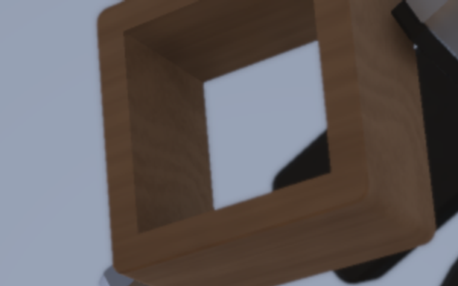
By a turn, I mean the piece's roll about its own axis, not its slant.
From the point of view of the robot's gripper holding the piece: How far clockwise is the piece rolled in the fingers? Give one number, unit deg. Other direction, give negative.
-26

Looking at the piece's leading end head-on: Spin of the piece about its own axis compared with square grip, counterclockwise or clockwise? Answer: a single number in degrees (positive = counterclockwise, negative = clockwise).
-26
